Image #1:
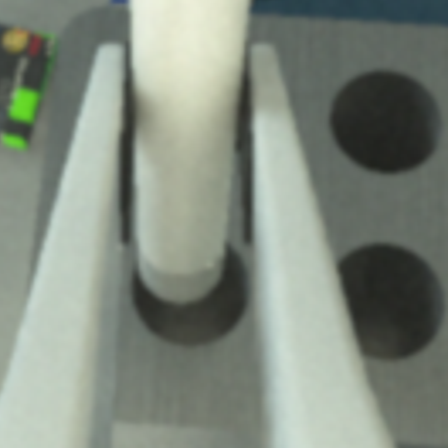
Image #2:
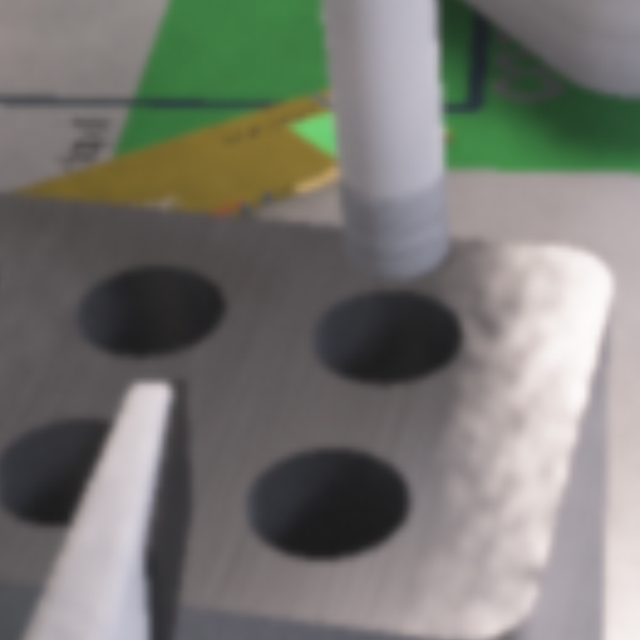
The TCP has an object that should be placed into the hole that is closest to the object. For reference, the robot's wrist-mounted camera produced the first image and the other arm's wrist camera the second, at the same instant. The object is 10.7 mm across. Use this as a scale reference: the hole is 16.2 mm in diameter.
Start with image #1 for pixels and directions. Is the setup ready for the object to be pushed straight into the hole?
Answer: Yes. It's lined up and straight, so guide it straight in.
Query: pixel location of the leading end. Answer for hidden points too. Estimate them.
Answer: [180, 264]
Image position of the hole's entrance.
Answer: [190, 287]
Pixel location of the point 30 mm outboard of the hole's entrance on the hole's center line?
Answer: [191, 204]
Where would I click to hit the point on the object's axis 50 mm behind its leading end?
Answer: [186, 87]
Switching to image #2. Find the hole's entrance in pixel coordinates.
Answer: [387, 336]
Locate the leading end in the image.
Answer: [397, 253]
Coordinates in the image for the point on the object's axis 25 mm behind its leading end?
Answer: [381, 48]
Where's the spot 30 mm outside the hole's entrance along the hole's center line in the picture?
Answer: [374, 97]
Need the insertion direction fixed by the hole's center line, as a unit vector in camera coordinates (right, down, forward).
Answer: [0.03, 0.80, 0.60]
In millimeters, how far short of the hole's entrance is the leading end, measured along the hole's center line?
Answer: 10.6 mm
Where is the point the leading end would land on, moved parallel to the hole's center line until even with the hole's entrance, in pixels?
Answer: [401, 334]
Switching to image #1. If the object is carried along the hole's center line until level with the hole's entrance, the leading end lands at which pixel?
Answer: [180, 291]
